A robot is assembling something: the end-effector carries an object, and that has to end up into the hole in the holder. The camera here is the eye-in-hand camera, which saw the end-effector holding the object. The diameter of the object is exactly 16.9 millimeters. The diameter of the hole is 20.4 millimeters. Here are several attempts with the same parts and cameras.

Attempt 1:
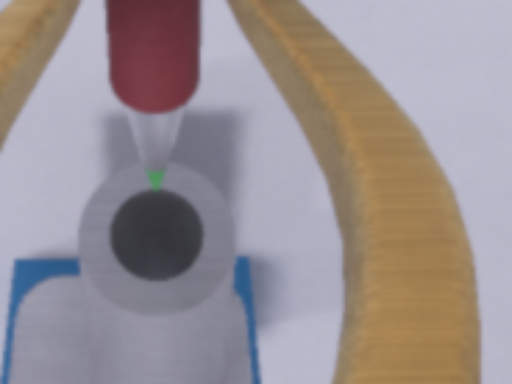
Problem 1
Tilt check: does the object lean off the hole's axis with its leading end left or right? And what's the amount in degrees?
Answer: 0°
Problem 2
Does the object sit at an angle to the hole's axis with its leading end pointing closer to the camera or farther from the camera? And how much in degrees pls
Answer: 0°
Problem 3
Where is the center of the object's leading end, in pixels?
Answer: (156, 186)

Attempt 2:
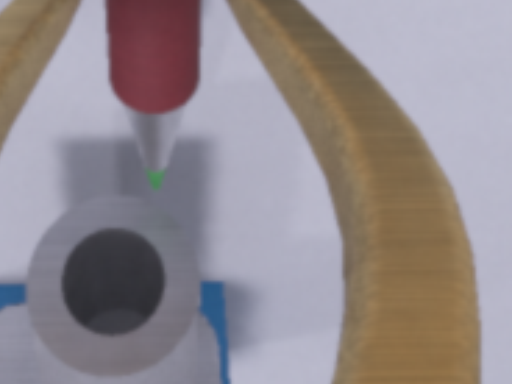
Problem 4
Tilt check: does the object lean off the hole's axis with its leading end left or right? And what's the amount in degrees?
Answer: 0°
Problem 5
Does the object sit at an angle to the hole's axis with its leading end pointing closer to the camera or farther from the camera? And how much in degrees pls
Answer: 2° closer
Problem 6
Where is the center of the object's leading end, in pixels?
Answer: (156, 186)

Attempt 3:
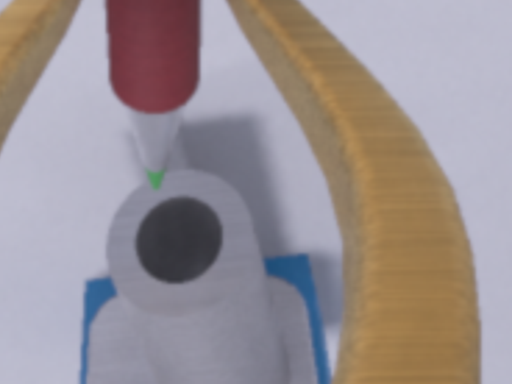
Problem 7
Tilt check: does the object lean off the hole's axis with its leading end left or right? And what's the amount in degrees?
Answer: 11° left
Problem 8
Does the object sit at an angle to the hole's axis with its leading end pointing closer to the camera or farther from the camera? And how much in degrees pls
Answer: 5° farther
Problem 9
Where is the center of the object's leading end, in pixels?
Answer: (156, 186)

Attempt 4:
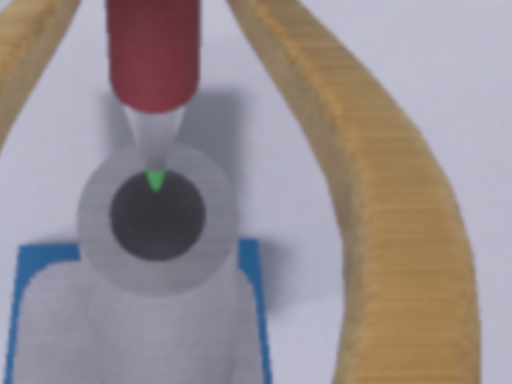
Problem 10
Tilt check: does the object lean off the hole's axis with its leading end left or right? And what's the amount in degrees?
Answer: 2° left
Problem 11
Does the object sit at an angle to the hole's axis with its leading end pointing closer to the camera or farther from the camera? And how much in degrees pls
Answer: 0°
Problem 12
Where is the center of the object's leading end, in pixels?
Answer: (156, 186)

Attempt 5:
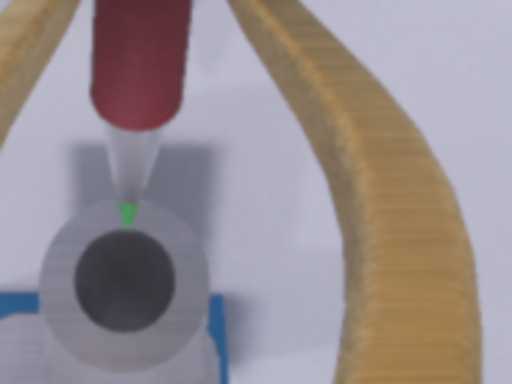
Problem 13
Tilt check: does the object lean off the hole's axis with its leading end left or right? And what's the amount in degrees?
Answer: 2° left
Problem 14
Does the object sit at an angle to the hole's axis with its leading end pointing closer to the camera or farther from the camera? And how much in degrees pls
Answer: 6° closer
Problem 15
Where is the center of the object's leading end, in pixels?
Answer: (126, 222)
